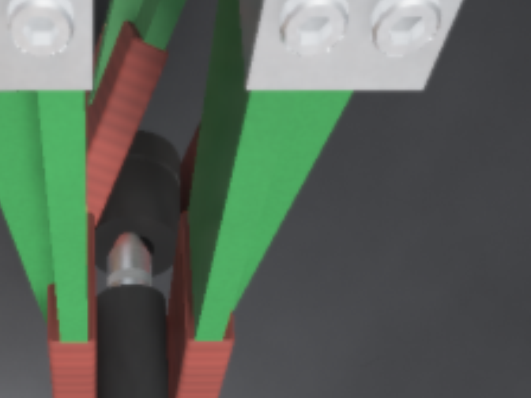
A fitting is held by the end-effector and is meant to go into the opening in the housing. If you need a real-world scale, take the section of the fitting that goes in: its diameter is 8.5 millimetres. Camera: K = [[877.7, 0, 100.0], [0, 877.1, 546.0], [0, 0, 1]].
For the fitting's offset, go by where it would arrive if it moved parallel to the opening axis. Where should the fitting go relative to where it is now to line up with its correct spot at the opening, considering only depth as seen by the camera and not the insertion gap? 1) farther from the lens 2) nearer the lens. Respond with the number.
1
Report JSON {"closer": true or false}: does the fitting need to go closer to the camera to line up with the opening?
{"closer": false}
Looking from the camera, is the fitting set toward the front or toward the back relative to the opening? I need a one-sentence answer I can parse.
It is set toward the front.
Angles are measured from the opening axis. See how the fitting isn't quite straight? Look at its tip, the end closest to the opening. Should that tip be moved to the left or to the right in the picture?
Right
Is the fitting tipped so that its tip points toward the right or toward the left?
Its tip points toward the left.
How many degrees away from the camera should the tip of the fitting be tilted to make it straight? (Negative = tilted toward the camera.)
8.1°
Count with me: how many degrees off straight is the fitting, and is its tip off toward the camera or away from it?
8.1 degrees, toward the camera.
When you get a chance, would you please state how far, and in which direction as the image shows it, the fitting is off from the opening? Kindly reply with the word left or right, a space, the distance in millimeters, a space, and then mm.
left 1.0 mm
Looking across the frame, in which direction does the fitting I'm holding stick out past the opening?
To the left.
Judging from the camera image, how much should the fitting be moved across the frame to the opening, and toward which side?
1.0 mm toward the right
